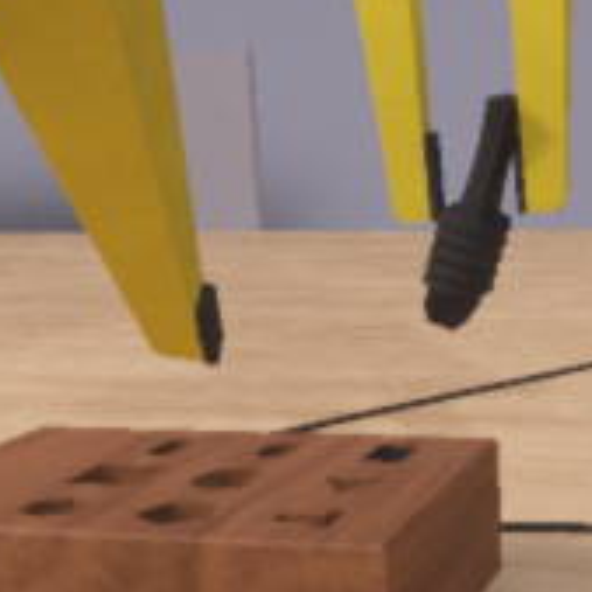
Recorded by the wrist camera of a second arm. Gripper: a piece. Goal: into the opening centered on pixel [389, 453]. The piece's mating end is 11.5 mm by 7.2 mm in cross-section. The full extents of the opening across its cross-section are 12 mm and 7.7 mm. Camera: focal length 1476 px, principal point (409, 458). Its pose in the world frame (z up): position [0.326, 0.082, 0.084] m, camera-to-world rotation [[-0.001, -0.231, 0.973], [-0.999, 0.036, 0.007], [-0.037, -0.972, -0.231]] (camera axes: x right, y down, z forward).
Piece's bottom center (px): (447, 322)
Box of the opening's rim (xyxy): [358, 445, 420, 462]
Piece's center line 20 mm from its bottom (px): (477, 213)
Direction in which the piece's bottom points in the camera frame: [-0.25, 0.90, 0.36]
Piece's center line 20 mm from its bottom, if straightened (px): (443, 207)
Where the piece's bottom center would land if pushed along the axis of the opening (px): (450, 443)
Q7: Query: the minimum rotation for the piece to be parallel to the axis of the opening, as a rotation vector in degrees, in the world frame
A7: [-17, 9, 0]
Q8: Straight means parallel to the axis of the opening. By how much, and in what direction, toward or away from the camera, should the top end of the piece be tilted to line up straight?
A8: 9° away from the camera
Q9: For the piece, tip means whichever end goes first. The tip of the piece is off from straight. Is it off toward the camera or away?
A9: away
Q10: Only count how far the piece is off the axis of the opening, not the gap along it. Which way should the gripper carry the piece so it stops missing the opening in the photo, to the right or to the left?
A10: It should carry it to the left.
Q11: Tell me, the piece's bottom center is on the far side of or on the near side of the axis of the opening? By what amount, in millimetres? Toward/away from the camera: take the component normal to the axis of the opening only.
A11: Can't tell exactly from this view: probably between 1.0 mm to the near side and 11.0 mm to the far side. I'd look again from closer, or from another side.
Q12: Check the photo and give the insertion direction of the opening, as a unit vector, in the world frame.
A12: [0.00, 0.00, -1.00]
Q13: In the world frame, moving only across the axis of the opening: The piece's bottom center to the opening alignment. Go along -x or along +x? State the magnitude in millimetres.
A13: Can't tell exactly from this view: probably between 10.0 mm -x and 1.0 mm +x. I'd look again from closer, or from another side.
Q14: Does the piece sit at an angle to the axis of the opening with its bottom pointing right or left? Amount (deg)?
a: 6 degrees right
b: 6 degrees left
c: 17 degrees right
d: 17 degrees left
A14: d
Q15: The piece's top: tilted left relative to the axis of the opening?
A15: No
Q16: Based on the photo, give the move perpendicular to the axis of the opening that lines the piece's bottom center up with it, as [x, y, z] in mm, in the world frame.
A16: [-6.3, 10.9, 0.0]
